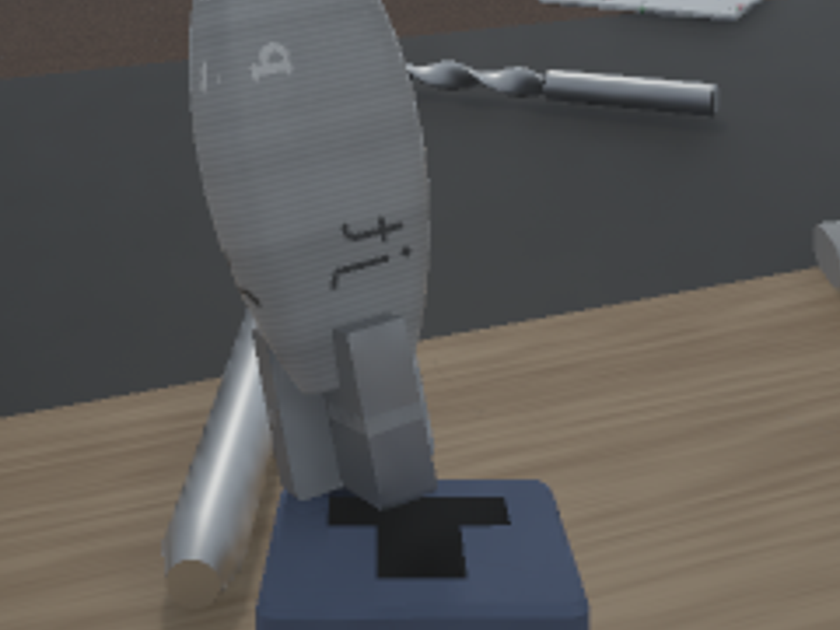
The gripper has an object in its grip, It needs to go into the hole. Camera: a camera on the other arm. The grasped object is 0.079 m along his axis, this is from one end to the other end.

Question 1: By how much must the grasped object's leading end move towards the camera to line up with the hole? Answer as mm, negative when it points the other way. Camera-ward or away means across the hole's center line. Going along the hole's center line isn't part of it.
3
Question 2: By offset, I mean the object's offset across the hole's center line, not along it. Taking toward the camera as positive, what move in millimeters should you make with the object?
3 mm
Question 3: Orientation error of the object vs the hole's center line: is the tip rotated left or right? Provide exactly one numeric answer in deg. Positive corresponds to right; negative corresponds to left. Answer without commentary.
11
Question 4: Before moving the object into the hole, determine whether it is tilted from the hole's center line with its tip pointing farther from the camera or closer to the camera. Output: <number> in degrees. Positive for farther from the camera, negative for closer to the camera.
-3
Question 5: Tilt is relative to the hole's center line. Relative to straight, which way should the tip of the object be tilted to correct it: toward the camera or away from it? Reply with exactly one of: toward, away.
away
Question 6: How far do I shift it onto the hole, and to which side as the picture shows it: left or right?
2 mm to the right
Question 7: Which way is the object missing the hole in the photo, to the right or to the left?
It's missing it to the left.
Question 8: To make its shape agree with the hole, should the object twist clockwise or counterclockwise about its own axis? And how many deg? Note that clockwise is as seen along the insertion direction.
clockwise, 24 deg
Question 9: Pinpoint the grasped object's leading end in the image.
(379, 483)
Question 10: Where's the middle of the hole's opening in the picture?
(419, 535)
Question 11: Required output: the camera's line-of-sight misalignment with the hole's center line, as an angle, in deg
67 deg
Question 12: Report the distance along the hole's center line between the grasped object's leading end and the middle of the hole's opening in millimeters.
1 mm
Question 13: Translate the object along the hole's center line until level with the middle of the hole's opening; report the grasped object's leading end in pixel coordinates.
(379, 508)
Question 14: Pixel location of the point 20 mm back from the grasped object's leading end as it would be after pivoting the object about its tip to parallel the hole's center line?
(376, 94)
